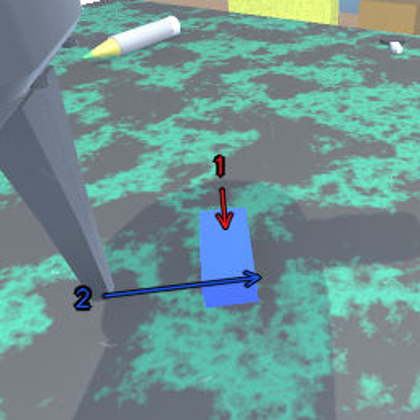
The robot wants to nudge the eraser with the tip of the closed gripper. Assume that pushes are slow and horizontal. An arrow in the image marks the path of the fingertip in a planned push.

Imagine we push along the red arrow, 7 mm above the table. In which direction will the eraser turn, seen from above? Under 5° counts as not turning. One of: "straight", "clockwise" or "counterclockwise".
straight
